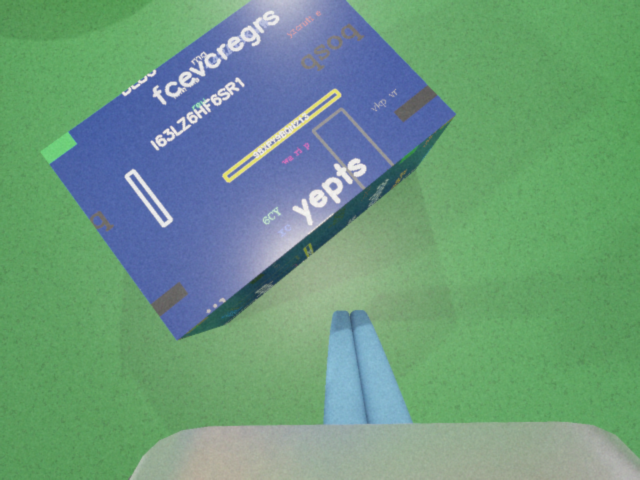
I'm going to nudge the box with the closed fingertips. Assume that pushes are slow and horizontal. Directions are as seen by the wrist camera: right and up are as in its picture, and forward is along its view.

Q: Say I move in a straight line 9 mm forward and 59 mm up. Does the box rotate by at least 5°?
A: Yes
